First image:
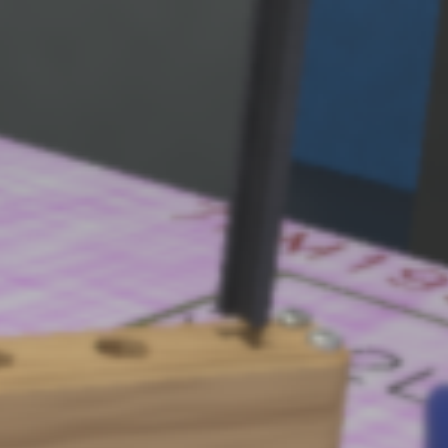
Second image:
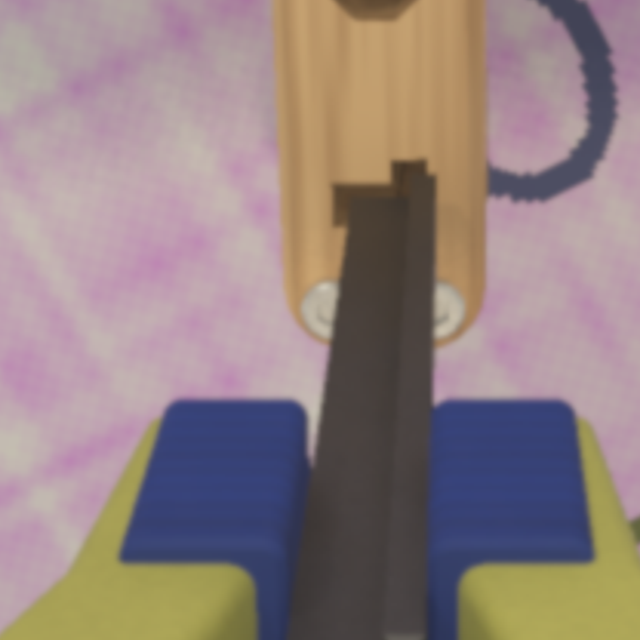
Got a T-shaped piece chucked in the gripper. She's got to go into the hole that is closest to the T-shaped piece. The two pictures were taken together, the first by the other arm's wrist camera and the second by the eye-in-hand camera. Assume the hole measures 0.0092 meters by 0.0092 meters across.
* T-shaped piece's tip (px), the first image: (248, 320)
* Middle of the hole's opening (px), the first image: (251, 338)
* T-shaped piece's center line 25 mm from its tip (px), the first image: (267, 167)
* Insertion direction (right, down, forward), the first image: [-0.09, 0.96, 0.27]
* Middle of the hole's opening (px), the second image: (380, 205)
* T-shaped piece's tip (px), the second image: (394, 212)
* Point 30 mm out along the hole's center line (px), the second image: (360, 317)
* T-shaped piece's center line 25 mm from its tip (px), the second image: (385, 313)
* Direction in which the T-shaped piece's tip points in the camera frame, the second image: [0.00, -0.34, 0.94]
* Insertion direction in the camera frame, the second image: [0.02, -0.31, 0.95]
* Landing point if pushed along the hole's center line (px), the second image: (395, 204)
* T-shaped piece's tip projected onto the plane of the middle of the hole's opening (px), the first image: (247, 335)
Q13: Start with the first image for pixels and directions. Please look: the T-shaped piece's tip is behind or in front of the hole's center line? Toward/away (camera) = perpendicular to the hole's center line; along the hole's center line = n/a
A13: Behind
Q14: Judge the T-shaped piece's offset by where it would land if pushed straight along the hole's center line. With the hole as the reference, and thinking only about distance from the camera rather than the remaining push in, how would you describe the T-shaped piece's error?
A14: Further from the camera than the target
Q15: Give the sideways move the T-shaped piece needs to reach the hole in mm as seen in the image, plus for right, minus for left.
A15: +0.8 mm
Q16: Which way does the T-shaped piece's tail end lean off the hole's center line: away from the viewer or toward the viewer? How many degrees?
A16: Away, 2 degrees
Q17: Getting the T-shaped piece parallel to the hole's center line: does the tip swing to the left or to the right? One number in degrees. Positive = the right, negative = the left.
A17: +1
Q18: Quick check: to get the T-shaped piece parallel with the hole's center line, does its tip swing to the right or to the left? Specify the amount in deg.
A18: Right, 1 degree
